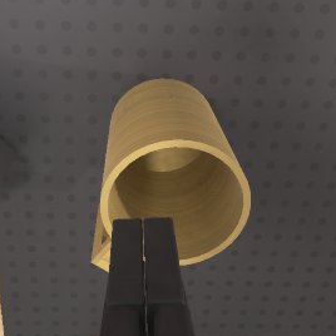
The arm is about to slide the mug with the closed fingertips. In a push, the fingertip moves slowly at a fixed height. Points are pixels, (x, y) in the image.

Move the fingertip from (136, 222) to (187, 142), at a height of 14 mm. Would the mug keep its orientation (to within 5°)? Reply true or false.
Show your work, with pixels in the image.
In the image, it goes mostly up.
The center of mass is at (160, 162). Projected to the push's height, it's at (157, 144).
The push's line passes right of the center of mass.
Pushing up, right of the center of mass, turns it counterclockwise.
Answer: false
